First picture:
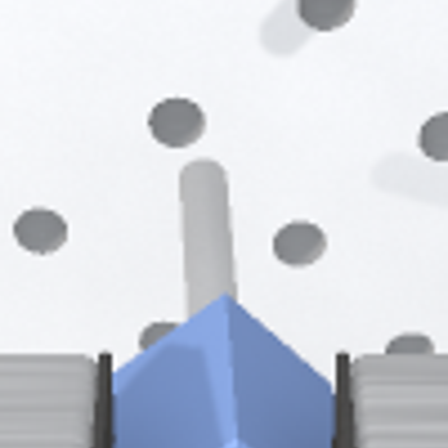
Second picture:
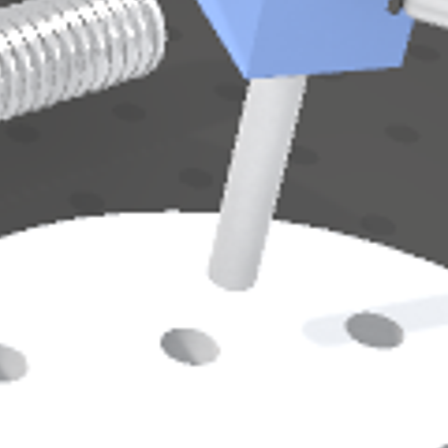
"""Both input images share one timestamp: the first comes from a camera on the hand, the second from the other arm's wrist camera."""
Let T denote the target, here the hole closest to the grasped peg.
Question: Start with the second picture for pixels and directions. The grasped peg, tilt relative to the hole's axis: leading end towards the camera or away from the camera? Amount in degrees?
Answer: Away, 5°

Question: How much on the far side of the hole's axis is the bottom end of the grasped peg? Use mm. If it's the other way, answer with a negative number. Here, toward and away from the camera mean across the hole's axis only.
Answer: -1.2

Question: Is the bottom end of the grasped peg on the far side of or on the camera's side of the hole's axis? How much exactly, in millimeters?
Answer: Camera's side, 1.2 mm

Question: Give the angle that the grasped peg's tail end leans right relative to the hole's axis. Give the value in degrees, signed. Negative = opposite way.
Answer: +1

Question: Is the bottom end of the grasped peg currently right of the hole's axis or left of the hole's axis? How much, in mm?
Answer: Right, 2.9 mm

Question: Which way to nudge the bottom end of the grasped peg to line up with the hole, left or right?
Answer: Left
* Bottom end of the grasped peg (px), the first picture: (203, 178)
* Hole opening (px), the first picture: (177, 122)
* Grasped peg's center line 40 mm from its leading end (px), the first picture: (219, 413)
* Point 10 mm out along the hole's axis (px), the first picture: (176, 165)
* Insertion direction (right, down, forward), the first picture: [-0.01, -0.66, 0.75]
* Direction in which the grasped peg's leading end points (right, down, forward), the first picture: [-0.05, -0.72, 0.69]
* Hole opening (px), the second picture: (190, 346)
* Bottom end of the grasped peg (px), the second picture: (231, 275)
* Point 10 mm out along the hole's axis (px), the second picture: (203, 278)
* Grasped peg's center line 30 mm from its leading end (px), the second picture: (281, 64)
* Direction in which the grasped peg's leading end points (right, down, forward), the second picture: [-0.04, 0.81, 0.59]
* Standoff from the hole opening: 12.2 mm
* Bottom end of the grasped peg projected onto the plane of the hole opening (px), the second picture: (214, 358)
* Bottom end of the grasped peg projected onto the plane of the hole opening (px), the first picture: (202, 126)

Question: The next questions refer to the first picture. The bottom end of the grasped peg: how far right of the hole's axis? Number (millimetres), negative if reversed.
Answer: +3.1
